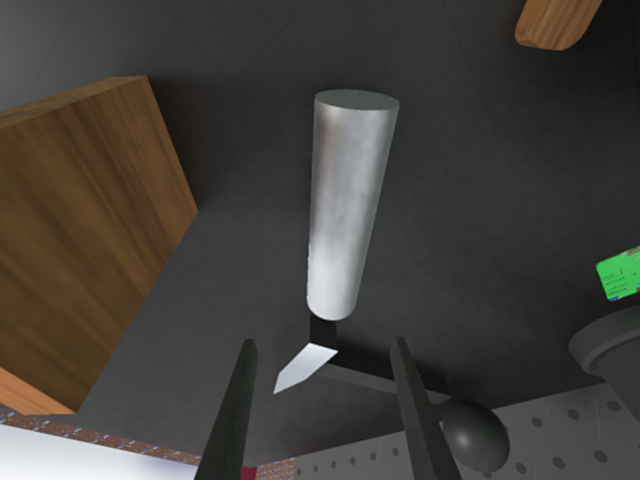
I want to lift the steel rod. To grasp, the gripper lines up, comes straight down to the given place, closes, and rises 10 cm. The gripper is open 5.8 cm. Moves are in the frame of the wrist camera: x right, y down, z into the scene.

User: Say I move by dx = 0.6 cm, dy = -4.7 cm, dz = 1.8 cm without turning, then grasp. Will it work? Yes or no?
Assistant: No
